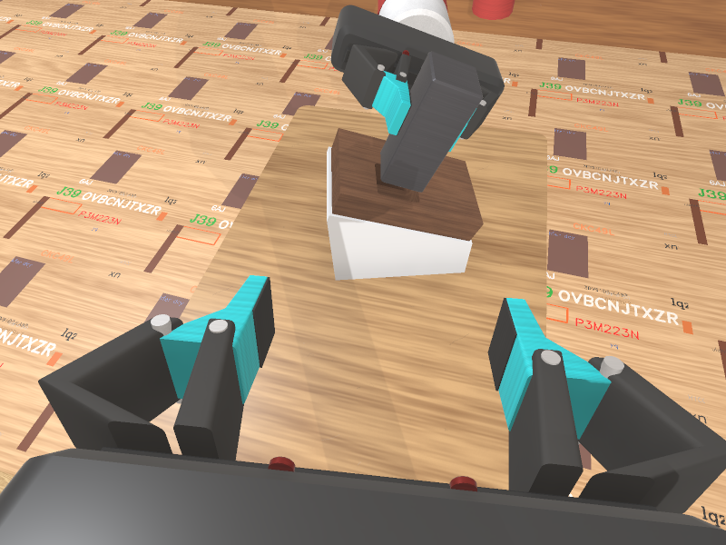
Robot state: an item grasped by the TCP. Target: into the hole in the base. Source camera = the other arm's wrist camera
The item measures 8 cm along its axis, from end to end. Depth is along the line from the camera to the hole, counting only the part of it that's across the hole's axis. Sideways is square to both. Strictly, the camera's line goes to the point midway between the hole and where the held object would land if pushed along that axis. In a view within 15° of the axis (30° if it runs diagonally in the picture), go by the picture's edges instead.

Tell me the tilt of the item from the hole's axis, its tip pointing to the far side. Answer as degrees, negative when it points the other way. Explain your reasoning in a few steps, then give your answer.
Tip at [400, 172]
50 mm back along its center line: [432, 116]
If it were straight, that would be at [431, 114]
The difference has a component of 1.2 px to the near side
At about 0.78 px/mm, that's 1.2 / 0.78 = 1.5 mm
Its rear end leans asin(1.5 / 50) = 2° that way, so its tip points to the far side
Final answer: 2

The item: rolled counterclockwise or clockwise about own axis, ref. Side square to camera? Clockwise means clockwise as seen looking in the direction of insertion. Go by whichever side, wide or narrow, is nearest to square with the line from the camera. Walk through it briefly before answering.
Across its tip, its midline runs from [381, 167] to [419, 178]
Square to the camera, that would run from [382, 162] to [418, 182]
So it's rolled about 21° counterclockwise
Final answer: Counterclockwise

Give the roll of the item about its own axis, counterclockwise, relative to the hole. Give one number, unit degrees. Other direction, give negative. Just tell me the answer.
-3

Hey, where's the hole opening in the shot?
[397, 182]

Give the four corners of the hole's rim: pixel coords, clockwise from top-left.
[374, 162], [414, 172], [420, 203], [377, 194]

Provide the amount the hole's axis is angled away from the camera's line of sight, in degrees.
53 deg

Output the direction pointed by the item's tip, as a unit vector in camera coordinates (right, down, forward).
[-0.33, 0.54, 0.77]

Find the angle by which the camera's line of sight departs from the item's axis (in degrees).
53 deg

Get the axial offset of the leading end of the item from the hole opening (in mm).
7.6 mm
